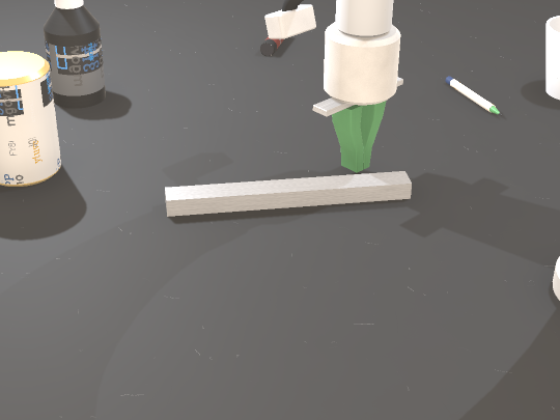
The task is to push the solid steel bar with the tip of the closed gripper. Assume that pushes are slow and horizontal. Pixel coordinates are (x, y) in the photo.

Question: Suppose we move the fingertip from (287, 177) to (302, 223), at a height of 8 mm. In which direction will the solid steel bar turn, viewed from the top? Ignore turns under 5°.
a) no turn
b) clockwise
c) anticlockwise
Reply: b
